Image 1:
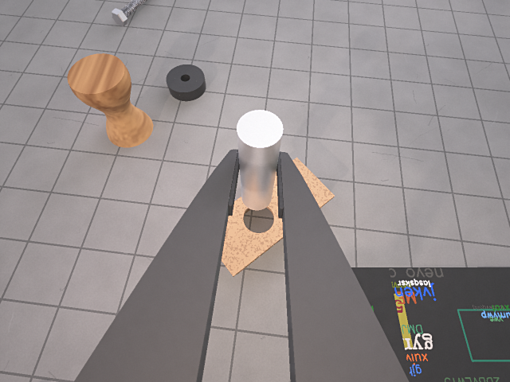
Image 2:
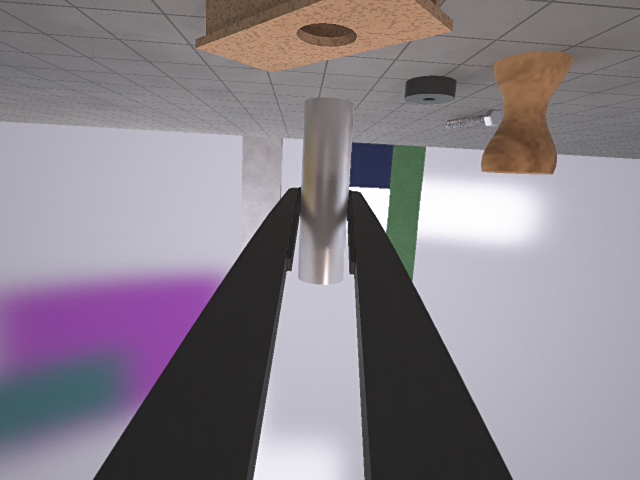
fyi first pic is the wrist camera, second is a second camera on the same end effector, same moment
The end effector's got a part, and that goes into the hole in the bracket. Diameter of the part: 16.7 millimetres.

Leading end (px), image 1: [256, 196]
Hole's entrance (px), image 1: [258, 218]
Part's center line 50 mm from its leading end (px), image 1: [259, 145]
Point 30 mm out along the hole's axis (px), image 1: [260, 198]
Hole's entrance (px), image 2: [326, 35]
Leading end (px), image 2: [329, 103]
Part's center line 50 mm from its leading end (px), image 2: [321, 249]
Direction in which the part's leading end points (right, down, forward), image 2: [0.05, -0.98, -0.18]
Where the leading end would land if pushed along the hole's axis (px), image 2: [332, 43]
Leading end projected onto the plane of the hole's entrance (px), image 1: [256, 208]
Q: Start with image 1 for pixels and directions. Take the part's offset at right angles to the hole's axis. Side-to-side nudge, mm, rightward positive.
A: 2 mm
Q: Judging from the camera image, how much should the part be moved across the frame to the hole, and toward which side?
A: 2 mm toward the right
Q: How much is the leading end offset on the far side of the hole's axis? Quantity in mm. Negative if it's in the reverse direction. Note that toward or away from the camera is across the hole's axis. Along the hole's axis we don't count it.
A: 6
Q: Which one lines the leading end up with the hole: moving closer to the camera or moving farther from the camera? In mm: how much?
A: Closer, 6 mm
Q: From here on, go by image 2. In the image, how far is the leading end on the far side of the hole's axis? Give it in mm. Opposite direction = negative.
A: 6
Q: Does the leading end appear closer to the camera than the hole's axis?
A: No
